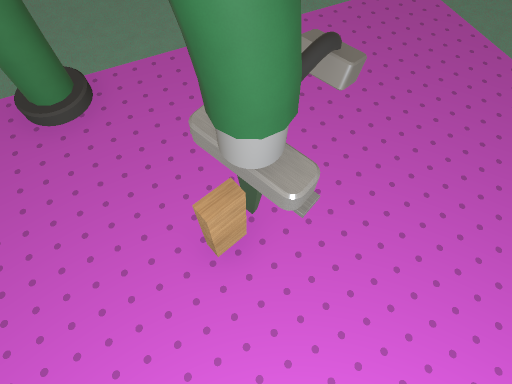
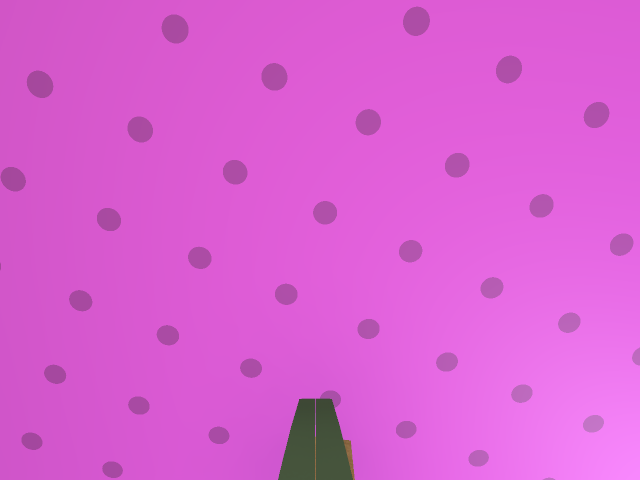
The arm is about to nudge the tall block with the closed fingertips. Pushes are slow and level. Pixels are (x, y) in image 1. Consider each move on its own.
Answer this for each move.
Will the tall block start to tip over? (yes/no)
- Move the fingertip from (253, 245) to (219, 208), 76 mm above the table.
yes
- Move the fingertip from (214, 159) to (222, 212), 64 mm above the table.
yes
